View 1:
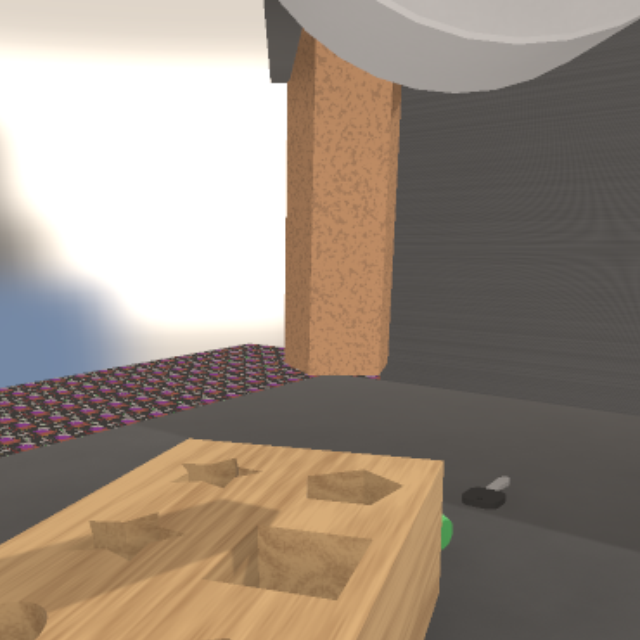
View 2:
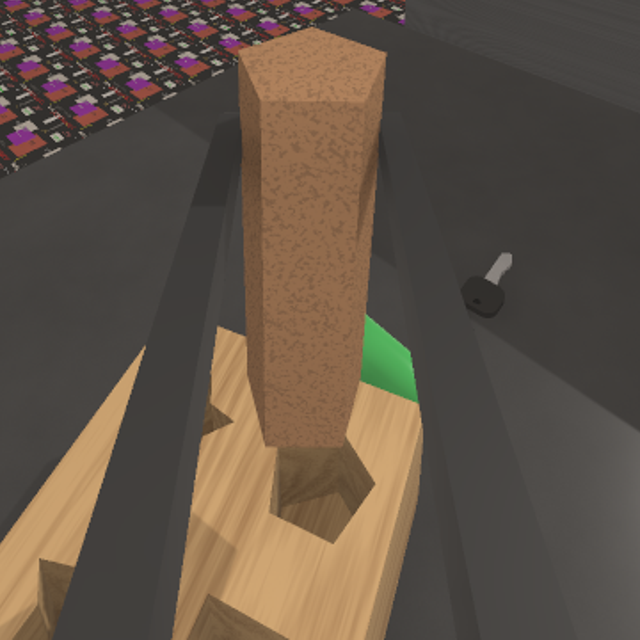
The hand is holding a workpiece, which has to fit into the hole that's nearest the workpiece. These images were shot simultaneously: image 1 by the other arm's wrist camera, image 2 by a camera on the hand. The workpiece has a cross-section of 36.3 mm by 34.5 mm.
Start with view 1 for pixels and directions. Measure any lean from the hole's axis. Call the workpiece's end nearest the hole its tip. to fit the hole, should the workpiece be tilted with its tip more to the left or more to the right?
right

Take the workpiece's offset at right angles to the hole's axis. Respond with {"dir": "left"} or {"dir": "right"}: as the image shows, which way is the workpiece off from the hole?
{"dir": "left"}

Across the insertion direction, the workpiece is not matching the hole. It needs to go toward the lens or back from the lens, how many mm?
Back from the lens, 1.2 mm.

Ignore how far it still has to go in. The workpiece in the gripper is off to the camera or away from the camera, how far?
To the camera, 1.2 mm.
